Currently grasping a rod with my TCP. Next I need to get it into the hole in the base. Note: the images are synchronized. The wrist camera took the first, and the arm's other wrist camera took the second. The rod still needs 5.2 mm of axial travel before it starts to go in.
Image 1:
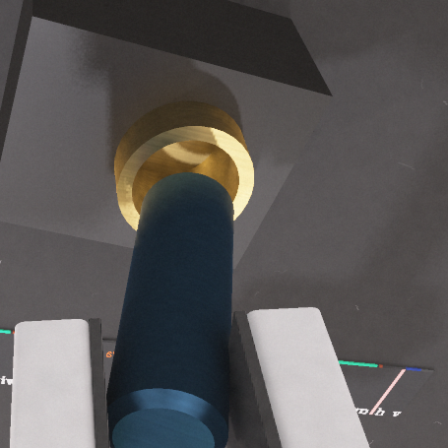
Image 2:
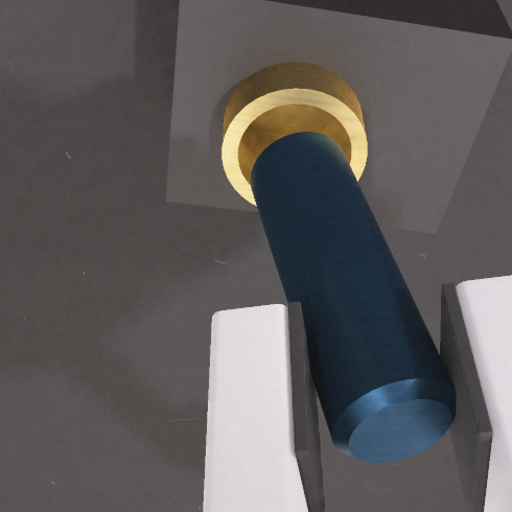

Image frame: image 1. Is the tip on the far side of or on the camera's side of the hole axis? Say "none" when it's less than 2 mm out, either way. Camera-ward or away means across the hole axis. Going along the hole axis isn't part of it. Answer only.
none

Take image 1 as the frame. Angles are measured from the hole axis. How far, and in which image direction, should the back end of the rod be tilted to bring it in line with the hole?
10° to the right

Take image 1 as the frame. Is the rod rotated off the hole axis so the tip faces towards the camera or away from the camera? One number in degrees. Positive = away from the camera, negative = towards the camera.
6

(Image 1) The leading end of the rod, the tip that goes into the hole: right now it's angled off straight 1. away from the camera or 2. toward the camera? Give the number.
1
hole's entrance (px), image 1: [185, 188]
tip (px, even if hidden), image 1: [187, 208]
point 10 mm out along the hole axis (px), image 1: [192, 220]
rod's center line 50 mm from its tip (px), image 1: [166, 408]
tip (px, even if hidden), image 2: [296, 169]
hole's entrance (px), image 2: [294, 155]
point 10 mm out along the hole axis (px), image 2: [297, 189]
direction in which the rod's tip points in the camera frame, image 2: [-0.21, -0.75, 0.63]
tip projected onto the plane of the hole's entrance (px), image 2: [295, 152]
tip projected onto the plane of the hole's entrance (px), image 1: [183, 192]

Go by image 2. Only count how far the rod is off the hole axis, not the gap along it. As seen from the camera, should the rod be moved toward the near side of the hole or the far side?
far

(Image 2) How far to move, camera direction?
1 mm away from the camera.
